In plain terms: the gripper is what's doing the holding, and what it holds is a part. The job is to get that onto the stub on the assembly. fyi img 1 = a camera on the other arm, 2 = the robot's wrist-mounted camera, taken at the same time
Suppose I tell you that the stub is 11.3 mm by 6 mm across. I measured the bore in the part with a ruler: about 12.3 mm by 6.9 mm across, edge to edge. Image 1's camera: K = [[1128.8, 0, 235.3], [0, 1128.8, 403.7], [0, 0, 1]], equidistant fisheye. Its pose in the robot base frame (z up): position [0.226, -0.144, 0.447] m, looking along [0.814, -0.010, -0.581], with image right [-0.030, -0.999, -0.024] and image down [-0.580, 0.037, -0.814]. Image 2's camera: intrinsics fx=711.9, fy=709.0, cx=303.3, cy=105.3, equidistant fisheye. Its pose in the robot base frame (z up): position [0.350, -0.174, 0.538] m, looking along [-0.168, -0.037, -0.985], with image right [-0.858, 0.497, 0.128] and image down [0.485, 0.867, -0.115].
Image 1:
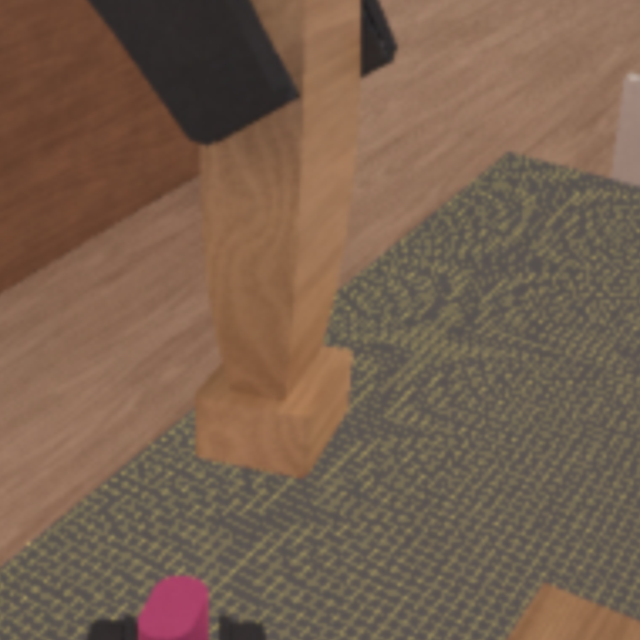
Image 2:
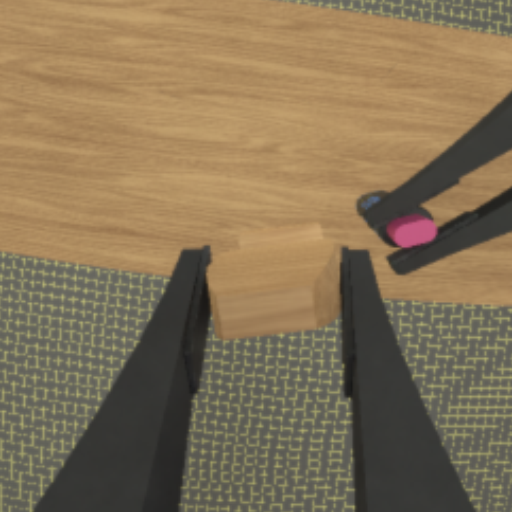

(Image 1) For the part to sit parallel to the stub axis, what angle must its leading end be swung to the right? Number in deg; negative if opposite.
1
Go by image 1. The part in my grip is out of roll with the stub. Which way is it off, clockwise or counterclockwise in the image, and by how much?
Clockwise, by 6°.
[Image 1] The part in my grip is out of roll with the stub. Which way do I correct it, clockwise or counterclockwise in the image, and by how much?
Counterclockwise, by 6°.
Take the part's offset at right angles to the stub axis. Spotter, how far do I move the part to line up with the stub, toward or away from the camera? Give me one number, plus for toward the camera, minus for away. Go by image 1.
+32.0 mm
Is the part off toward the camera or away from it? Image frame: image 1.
away
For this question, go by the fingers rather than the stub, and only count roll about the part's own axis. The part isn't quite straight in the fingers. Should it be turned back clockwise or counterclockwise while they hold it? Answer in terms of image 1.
It should be turned back clockwise, 8 degrees.
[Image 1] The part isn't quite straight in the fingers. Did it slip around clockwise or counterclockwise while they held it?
It slipped around counterclockwise, 8 degrees.
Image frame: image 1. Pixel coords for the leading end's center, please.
[274, 431]
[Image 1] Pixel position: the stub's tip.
[173, 606]
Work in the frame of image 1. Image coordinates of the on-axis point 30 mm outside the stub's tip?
[166, 350]
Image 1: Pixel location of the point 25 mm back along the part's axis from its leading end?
[281, 249]
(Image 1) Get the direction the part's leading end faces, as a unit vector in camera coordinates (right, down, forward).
[-0.02, 0.89, 0.46]
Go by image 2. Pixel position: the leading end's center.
[284, 255]
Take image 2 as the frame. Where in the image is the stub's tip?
[415, 233]
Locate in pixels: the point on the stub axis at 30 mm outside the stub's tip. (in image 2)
[435, 247]
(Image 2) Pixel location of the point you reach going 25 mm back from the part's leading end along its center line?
[280, 269]
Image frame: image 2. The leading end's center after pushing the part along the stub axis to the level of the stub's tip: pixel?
[285, 253]
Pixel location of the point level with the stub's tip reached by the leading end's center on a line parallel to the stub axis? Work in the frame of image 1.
[273, 456]
